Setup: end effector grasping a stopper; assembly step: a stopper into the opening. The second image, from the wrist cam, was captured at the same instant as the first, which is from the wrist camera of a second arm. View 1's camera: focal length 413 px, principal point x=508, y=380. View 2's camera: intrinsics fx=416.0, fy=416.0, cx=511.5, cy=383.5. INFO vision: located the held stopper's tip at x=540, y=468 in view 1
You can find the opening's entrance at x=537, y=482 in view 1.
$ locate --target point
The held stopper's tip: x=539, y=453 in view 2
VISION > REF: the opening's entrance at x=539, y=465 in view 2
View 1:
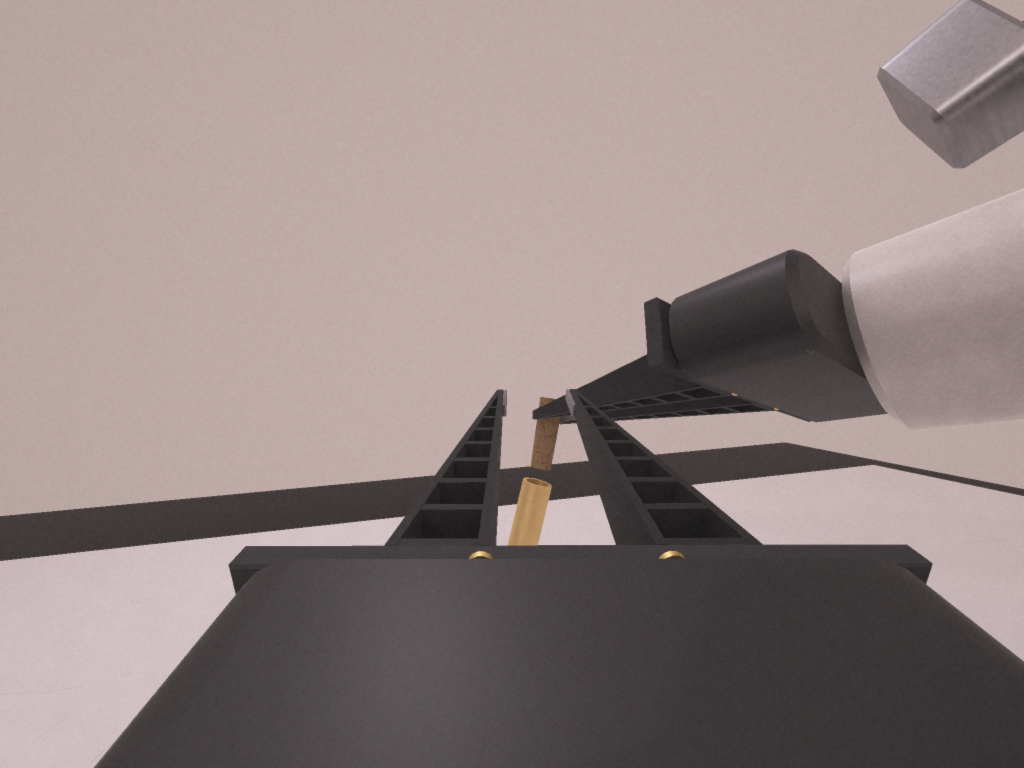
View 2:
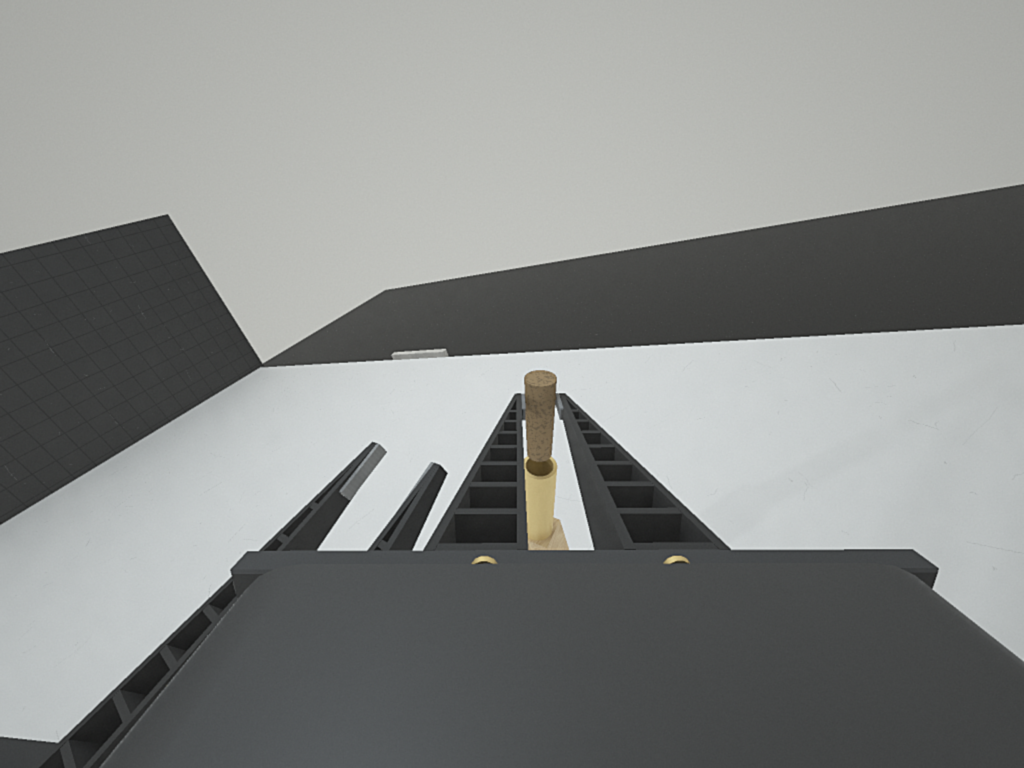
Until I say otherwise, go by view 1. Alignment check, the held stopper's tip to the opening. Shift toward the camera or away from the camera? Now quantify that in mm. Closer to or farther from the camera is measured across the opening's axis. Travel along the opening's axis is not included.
0.2 mm away
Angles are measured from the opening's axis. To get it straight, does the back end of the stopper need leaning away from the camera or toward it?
Toward the camera
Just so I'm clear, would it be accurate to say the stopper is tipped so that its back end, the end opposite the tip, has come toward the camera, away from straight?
No
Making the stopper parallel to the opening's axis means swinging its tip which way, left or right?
left
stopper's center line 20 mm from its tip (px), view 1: x=545, y=437
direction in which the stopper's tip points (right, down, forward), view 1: [-0.17, 0.98, -0.09]
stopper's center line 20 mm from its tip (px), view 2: x=539, y=422
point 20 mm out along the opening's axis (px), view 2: x=540, y=438
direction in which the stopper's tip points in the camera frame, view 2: [0.02, 0.86, 0.51]
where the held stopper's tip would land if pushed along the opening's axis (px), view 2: x=538, y=465
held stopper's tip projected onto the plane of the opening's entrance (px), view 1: x=537, y=482
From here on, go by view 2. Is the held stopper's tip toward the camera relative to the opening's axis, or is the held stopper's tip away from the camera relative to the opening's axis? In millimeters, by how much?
0.0 mm
